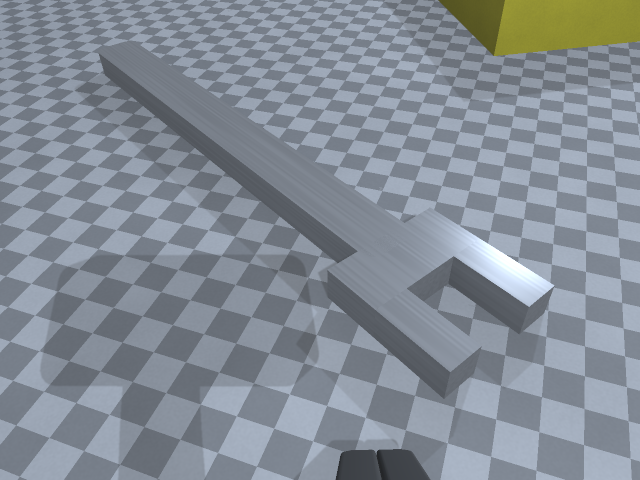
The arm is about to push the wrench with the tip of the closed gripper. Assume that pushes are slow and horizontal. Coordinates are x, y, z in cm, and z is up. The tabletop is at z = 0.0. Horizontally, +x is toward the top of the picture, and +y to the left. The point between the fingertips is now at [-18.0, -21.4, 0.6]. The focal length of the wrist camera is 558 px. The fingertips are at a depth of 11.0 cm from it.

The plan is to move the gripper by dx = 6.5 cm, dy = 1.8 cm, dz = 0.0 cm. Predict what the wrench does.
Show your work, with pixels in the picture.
The push goes from [376, 457] to [294, 238].
In the picture, it goes mostly up.
The center of mass is at [264, 165].
The push's line passes through the center of mass.
Pushing up, through the center of mass, slides it with almost no turn.
Answer: It slides along with almost no turn.

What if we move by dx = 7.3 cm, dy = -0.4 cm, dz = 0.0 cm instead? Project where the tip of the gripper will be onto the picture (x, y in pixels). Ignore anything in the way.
[370, 218]

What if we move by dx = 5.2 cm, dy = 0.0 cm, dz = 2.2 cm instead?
[364, 205]

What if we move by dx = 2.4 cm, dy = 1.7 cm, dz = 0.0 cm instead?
[295, 356]
